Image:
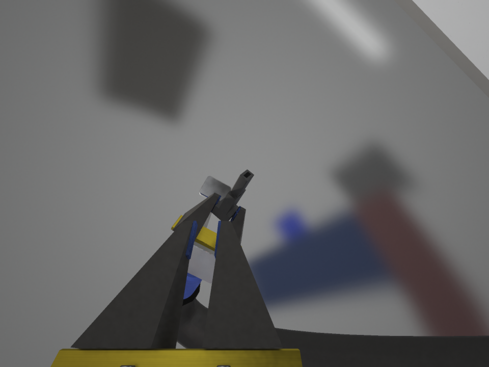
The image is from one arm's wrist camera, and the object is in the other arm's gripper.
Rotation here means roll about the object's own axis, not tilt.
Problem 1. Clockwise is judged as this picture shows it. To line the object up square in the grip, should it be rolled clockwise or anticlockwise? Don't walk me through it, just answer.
Anticlockwise
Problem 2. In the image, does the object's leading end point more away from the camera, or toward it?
Toward
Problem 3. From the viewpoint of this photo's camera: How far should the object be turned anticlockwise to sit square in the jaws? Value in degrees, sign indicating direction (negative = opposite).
16
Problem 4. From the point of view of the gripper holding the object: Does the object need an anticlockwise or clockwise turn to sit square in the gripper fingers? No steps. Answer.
Clockwise
